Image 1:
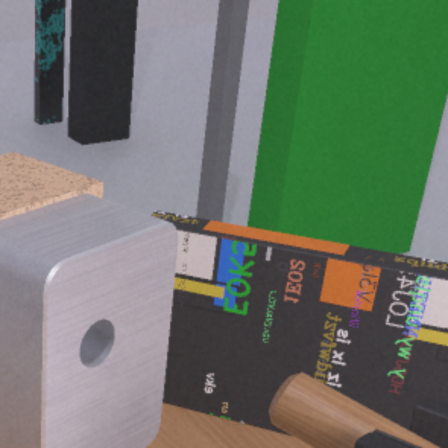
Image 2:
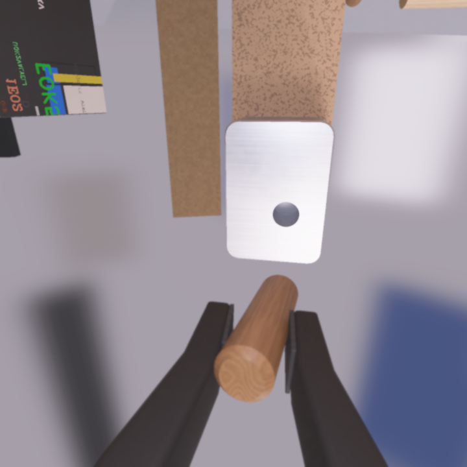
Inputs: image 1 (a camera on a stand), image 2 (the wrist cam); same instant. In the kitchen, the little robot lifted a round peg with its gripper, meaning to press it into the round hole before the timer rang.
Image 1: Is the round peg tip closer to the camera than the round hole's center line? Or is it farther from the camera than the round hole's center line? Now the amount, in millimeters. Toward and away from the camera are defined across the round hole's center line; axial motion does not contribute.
4.8 mm closer

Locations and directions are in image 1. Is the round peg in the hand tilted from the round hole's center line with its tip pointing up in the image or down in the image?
up

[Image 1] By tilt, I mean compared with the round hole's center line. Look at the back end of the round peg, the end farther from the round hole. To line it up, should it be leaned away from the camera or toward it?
Toward it

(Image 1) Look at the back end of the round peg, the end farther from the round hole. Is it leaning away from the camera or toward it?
Away
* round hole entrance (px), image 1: [97, 343]
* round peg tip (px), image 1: [281, 394]
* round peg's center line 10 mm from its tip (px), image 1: [318, 415]
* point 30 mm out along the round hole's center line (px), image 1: [180, 383]
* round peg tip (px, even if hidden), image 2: [279, 291]
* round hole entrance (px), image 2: [285, 214]
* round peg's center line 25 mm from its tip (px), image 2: [266, 321]
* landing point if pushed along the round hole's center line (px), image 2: [283, 230]
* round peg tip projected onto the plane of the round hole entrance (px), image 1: [100, 312]

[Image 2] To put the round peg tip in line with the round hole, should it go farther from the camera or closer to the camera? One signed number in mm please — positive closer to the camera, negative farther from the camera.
+9.3

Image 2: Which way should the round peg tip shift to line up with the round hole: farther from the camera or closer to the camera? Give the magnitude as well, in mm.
9.3 mm closer

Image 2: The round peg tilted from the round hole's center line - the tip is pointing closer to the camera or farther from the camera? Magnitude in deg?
11° farther

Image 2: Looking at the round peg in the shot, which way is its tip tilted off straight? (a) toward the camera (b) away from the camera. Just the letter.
b
